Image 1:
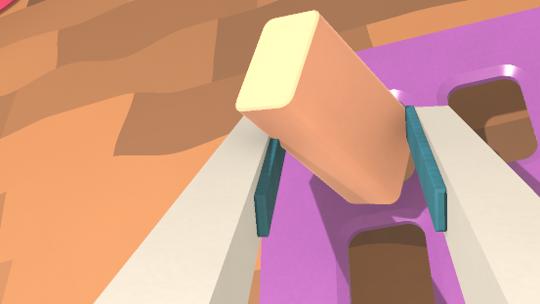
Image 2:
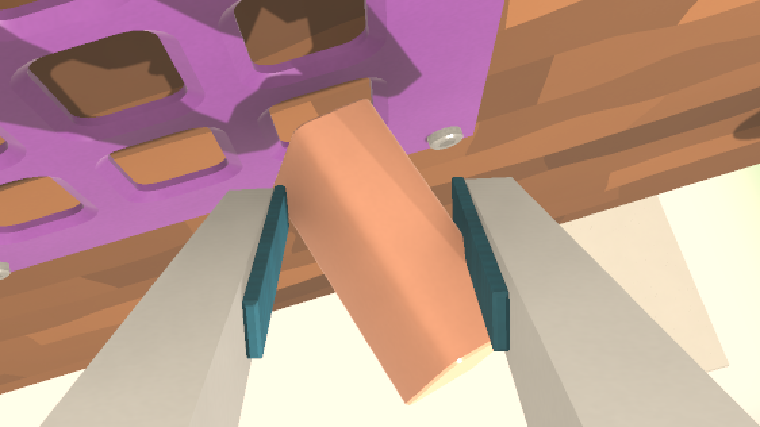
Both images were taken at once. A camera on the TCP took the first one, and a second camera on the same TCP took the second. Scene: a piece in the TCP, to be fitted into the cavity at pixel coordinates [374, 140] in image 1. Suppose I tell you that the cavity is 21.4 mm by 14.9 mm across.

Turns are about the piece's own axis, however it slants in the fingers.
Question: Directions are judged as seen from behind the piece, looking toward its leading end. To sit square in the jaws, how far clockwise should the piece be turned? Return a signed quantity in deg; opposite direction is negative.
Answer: -19
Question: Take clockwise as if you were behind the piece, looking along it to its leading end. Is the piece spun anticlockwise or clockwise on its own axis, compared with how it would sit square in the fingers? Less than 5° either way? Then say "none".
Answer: Clockwise
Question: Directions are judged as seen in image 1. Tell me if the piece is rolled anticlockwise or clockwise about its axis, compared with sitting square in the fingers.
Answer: Clockwise
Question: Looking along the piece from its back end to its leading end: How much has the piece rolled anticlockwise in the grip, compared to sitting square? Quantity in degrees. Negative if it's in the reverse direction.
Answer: -19
